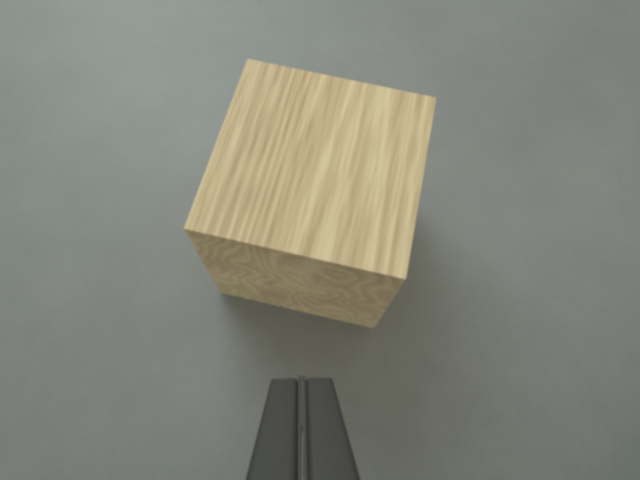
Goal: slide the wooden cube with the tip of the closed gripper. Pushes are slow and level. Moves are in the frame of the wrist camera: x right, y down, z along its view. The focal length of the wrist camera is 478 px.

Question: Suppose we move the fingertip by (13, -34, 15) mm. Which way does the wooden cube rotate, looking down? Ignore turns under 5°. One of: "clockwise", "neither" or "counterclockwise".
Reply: counterclockwise

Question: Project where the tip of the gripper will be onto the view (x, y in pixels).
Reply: (356, 240)

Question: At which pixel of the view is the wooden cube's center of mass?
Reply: (316, 205)

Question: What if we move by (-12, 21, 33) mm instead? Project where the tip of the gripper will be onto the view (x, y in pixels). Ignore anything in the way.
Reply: (262, 437)

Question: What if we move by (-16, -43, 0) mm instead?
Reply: (223, 198)

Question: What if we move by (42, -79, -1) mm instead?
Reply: (504, 26)

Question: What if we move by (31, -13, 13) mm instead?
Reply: (433, 328)
